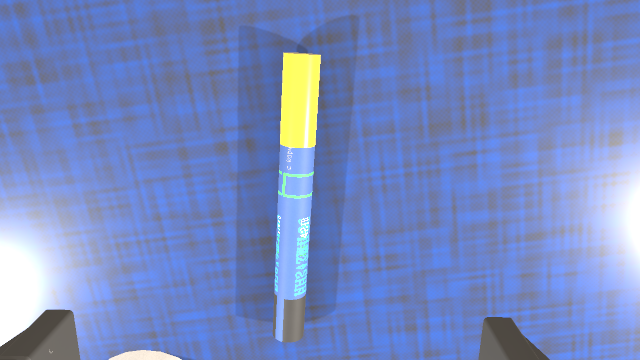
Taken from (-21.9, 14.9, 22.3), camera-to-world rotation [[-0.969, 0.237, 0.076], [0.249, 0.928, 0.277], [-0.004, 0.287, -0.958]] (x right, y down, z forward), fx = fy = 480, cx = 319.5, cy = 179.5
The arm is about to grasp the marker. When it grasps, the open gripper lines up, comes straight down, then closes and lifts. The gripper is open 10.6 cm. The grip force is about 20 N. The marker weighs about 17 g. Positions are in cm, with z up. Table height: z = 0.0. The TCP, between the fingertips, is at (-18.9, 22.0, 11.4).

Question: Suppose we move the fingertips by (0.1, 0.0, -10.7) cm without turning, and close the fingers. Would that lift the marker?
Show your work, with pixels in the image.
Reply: Open fingertips: (184, 202) and (406, 206)
Their height above the table: 0.7 cm
Way in: clear.
The fingers overlap it by 0.9 cm from their tips.
Width at the pads: 1.6 cm
Once gripped, the pads press on it head-on.
Weight: about 17 g
Center of mass: (294, 205), 0.0 cm horizontally from the middle of where it's gripped
The pads can hold that.
Answer: Yes.

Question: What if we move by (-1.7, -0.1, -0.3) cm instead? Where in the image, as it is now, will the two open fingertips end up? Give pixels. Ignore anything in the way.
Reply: (140, 313) and (539, 320)

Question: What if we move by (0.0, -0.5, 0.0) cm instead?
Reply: (70, 319) and (476, 326)

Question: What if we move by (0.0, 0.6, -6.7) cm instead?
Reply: (165, 249) and (430, 254)

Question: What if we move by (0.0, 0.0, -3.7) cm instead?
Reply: (131, 270) and (445, 275)

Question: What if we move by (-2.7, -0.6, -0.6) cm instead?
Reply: (172, 284) and (568, 290)
